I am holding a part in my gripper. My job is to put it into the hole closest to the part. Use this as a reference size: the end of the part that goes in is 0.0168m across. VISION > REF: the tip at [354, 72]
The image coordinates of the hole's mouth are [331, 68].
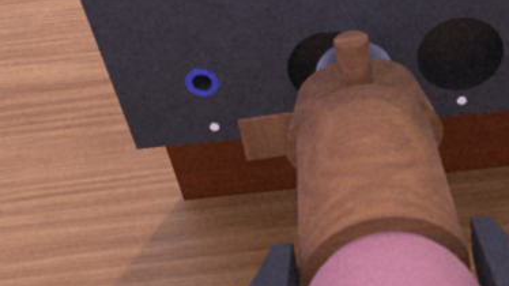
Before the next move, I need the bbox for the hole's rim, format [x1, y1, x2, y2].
[287, 31, 374, 103]

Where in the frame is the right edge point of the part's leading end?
[391, 70]

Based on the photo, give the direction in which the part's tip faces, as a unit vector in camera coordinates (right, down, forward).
[-0.11, -0.51, 0.85]

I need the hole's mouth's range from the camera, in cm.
15.1 cm

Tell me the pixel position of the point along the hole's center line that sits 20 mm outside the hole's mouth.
[331, 127]

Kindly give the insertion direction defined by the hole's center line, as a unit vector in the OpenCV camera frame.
[-0.06, -0.56, 0.83]

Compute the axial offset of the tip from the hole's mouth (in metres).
0.002 m

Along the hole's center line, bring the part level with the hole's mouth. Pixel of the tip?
[354, 66]

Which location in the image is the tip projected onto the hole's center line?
[331, 75]

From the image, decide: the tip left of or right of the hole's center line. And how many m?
right, 0.005 m

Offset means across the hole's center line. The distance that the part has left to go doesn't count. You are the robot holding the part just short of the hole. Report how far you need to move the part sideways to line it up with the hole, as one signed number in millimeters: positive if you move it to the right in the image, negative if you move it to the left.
-5 mm

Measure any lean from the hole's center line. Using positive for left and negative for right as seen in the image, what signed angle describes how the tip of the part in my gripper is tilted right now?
3°

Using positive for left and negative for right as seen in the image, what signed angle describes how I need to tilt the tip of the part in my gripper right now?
-3°

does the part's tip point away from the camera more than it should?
yes

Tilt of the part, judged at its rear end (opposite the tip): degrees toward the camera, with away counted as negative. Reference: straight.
3°
